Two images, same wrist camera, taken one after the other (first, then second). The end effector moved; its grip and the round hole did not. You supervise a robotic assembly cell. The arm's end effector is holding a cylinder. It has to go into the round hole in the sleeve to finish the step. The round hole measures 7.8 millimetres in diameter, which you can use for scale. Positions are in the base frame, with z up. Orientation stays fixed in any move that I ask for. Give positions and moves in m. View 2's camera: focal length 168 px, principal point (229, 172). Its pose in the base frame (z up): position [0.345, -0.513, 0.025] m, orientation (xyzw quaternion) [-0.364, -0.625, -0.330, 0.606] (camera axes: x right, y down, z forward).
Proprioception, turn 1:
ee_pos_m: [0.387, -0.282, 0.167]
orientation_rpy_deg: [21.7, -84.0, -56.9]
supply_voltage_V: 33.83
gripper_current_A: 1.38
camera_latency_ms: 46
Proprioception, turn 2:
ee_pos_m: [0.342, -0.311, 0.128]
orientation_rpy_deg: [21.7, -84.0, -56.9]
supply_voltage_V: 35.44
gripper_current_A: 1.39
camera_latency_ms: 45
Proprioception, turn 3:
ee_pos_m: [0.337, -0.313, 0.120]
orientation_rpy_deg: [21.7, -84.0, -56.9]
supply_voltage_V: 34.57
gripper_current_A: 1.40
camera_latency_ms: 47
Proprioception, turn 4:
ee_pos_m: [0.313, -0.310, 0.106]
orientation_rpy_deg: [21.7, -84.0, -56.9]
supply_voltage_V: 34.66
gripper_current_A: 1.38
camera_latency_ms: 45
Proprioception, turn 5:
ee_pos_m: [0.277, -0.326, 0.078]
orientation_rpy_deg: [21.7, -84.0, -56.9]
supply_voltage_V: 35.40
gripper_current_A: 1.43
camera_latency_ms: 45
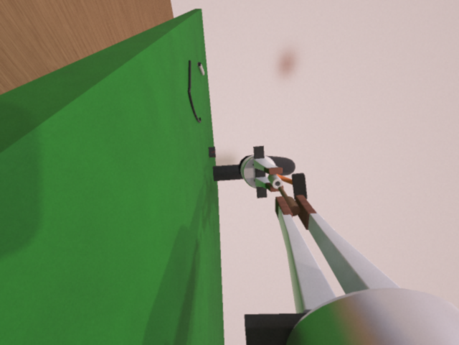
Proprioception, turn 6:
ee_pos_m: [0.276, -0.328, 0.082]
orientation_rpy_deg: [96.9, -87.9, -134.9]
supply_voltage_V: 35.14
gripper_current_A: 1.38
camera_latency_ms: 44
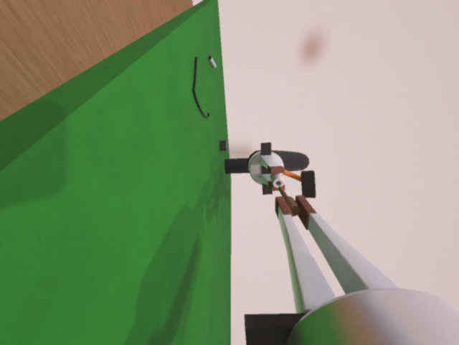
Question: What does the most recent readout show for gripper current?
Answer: 1.38 A
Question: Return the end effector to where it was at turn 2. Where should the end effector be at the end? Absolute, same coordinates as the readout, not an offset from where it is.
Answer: [0.342, -0.311, 0.128]
